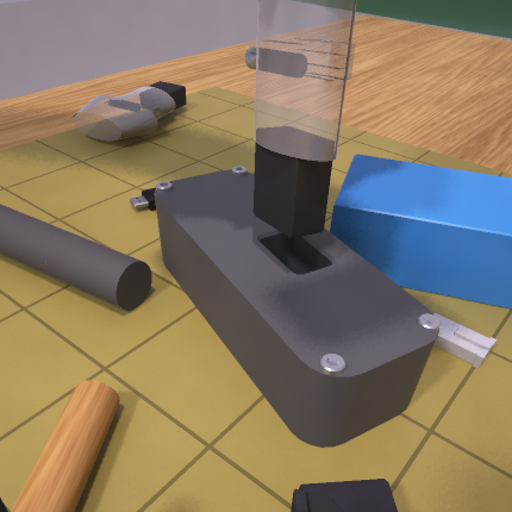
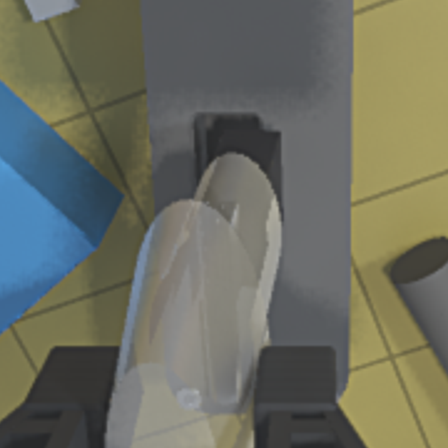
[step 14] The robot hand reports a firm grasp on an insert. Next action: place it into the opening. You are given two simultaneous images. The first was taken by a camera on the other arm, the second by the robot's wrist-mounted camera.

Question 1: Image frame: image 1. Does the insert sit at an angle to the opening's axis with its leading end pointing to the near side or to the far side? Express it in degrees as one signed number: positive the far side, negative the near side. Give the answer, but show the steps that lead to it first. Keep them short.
Leading end at (287,223)
30 mm back along its center line: (295,110)
If it were straight, that would be at (296,114)
The difference has a component of 5.9 px to the far side
At about 1.3 px/mm, that's 5.9 / 1.3 = 4.5 mm
Its back end leans asin(4.5 / 30) = 9° that way, so its leading end points to the near side
Answer: -9
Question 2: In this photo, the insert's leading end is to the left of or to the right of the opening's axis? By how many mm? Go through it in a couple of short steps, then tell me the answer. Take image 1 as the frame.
Leading end at (287,223), opening at (295,249)
Gap along the axis ≈ 12.8 mm
Pushed straight in, it lands at (284,260)
Its miss has a component of 10.4 px left
Scale that way ≈ 3.11 px/mm
Offset = 10.4 / 3.11 = 3.3 mm
Answer: Left, 3.3 mm
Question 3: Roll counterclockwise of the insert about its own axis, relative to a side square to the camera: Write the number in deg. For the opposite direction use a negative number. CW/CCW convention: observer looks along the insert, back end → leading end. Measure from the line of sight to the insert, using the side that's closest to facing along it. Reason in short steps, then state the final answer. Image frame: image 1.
Across its leading end, its midline runs from (271,226) to (302,220)
Square to the camera, that would run from (268,222) to (305,224)
So it's rolled about 35° counterclockwise
Answer: 35
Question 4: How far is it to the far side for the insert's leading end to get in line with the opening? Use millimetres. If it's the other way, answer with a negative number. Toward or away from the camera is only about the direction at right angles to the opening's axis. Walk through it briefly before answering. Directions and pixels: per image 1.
Image 1: leading end at (287,223), opening at (295,249)
Image 2: leading end at (254,173), opening at (227,168)
Let g be the gap along the axis, d the offset away from image 1's camera, and s the offset to the right in image 1
s ≈ -3.3 mm
In image 1 it looks 7.1 mm out along the axis: 0.85 g + 0.52 d + 0.01 s = 7.1
In image 2 it looks -0.4 mm out along the axis: 0.38 g + 0.87 d - 0.32 s = -0.4
Solving: g = 12.8 mm, d = -7.3 mm
Answer: 7.3
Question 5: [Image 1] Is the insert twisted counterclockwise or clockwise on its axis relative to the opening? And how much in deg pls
0 deg
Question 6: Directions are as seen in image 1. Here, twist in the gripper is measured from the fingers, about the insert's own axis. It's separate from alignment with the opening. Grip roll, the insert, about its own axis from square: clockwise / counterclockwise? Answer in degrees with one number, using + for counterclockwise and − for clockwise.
0
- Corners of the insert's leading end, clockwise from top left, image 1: (254,215), (284,210), (322,232), (290,238)
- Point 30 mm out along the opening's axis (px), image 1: (305,156)
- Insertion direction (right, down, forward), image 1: [-0.04, 0.71, 0.71]
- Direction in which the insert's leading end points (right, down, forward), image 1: [-0.04, 0.81, 0.59]
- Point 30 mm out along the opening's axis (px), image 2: (212,226)
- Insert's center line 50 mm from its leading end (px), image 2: (208,328)
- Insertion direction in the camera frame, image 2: [0.00, -0.34, 0.94]
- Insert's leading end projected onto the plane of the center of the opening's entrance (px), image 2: (258,152)
